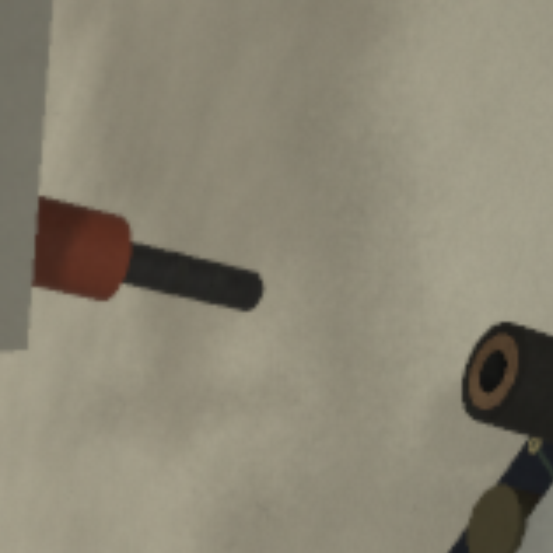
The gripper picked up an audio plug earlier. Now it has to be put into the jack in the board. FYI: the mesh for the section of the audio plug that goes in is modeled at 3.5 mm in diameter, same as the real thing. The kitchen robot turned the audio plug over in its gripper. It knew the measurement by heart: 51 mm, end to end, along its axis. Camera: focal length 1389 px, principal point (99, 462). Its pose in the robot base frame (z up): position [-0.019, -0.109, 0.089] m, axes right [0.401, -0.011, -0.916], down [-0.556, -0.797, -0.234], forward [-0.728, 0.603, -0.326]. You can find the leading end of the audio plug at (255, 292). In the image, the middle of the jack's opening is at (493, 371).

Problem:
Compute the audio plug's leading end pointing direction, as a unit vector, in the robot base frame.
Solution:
[-0.04, 0.14, -0.99]

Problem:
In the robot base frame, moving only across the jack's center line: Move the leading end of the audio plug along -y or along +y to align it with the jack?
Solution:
-y

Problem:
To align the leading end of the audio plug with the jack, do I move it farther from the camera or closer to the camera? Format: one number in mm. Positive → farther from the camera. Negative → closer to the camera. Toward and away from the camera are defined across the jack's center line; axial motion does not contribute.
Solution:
-7

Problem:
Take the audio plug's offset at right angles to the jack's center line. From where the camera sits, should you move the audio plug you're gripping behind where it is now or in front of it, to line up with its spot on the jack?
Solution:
In front

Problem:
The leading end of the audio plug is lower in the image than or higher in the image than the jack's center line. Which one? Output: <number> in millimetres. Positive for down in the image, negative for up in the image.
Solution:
0

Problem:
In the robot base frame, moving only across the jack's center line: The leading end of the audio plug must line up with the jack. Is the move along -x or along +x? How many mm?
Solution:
+x, 4 mm

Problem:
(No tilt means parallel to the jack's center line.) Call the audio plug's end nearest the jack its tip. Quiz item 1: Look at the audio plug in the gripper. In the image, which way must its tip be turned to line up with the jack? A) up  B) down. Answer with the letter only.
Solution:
B

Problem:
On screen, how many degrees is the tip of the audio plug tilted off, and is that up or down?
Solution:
3°, up

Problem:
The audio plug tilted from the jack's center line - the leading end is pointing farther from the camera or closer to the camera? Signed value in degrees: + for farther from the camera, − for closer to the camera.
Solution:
8

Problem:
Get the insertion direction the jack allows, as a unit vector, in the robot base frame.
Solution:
[0.00, 0.00, -1.00]

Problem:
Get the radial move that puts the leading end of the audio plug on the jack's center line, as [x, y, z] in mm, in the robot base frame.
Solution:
[4.3, -5.4, 0.0]
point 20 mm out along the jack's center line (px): (289, 308)
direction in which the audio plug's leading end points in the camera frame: [0.89, 0.14, 0.44]
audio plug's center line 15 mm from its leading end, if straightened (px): (94, 242)
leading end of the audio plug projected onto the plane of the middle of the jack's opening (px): (453, 354)
